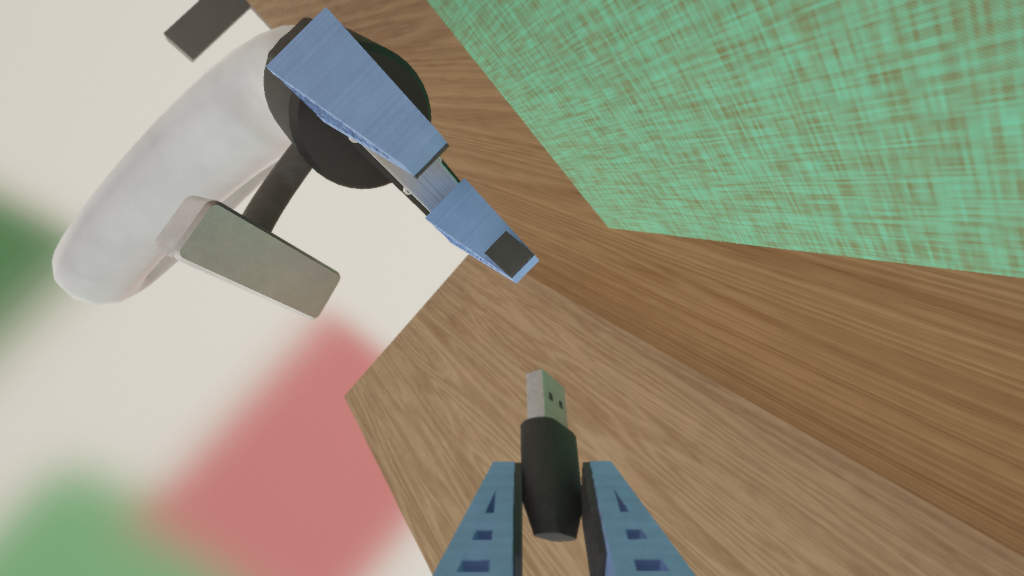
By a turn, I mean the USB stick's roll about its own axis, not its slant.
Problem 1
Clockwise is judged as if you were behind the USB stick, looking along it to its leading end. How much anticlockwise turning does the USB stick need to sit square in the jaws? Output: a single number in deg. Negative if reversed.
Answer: -29
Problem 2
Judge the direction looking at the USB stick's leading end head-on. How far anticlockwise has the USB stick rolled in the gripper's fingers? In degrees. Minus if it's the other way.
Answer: -29
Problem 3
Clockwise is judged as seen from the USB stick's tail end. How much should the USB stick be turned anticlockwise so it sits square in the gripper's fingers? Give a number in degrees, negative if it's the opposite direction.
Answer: -29
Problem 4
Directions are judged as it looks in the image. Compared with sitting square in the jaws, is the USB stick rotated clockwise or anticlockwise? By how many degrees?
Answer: 29 deg anticlockwise
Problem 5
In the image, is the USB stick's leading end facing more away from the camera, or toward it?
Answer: away
